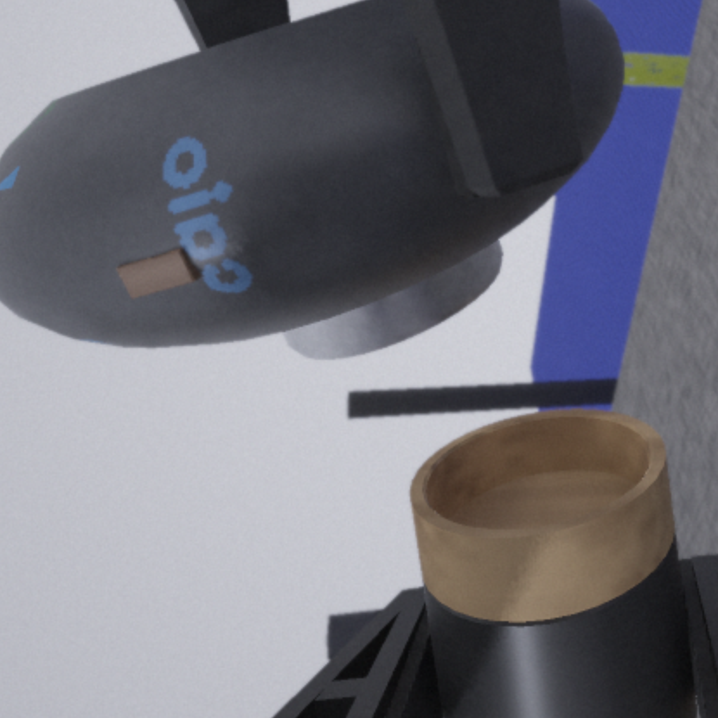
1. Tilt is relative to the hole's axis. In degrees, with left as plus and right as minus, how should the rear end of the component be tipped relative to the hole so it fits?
-12°

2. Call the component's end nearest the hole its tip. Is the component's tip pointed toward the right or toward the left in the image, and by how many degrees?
Toward the right, 12°

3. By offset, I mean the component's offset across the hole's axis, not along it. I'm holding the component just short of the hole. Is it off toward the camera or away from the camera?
It's off toward the camera.

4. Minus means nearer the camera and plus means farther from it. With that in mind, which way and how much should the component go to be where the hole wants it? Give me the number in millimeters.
+5.5 mm

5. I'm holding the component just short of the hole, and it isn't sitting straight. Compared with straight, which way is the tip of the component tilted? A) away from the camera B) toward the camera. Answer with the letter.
A

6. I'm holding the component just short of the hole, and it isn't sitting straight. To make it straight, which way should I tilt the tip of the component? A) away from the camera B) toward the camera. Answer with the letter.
B

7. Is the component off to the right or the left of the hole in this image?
The left

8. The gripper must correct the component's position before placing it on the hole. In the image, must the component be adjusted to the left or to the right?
To the right

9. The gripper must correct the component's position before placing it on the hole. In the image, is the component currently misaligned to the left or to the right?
To the left
